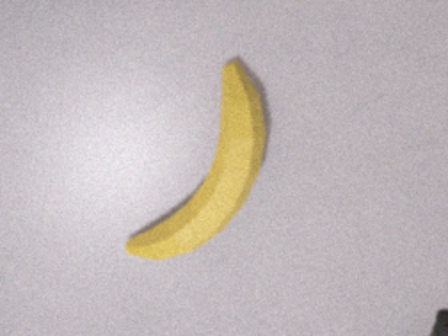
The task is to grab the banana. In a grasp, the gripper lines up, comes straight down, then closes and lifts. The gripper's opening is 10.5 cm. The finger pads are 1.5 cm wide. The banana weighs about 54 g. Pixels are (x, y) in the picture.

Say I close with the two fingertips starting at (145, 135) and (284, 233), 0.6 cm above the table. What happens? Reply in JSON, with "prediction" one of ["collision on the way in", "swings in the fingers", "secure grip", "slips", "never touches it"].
{"prediction": "secure grip"}
